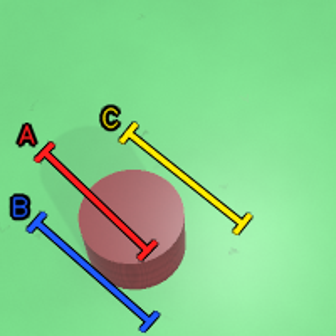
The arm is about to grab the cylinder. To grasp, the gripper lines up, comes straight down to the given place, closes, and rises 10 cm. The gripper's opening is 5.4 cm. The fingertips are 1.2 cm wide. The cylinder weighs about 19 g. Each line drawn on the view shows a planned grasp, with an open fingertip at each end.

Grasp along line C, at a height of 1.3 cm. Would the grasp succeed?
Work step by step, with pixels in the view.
Open fingertips: [128, 133] and [242, 223]
Way in: clear.
Between the pads: nothing. They close 0.2 cm to the side of it.
Answer: No.
